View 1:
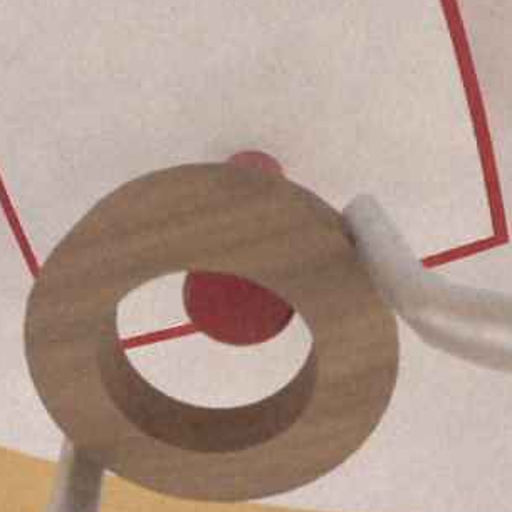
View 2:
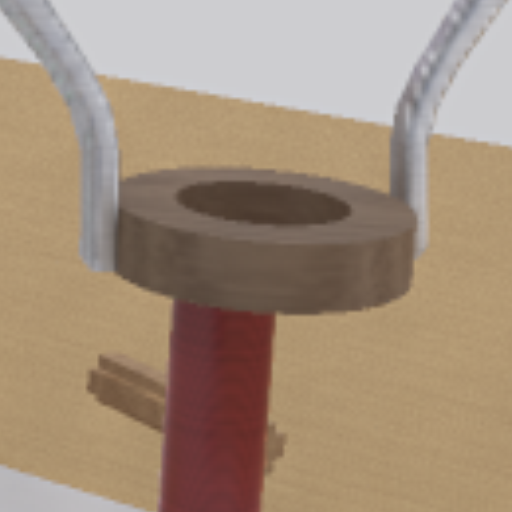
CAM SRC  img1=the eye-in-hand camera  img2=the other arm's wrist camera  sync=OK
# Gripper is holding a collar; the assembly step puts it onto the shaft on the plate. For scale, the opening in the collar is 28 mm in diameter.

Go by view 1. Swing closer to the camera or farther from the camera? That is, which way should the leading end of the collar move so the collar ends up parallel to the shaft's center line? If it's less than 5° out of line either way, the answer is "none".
none
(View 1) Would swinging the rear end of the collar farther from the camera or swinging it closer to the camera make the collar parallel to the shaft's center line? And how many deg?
0°
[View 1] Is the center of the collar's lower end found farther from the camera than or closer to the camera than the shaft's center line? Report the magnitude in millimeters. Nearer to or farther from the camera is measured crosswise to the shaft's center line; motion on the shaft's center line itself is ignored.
5.0 mm farther
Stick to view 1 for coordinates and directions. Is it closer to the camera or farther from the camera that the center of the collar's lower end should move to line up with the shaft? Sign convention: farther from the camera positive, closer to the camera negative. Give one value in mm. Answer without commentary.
-5.0
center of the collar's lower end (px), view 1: (213, 329)
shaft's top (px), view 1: (239, 301)
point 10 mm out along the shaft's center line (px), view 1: (235, 338)
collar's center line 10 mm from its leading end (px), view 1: (206, 369)
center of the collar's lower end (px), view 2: (258, 267)
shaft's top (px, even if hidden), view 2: (226, 272)
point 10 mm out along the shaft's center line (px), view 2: (231, 209)
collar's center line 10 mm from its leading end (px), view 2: (262, 205)
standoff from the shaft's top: 0.3 mm
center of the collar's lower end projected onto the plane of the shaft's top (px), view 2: (257, 269)
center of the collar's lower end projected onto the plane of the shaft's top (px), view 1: (214, 328)
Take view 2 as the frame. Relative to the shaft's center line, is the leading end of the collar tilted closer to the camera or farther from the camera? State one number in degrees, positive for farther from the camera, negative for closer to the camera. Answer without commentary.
0
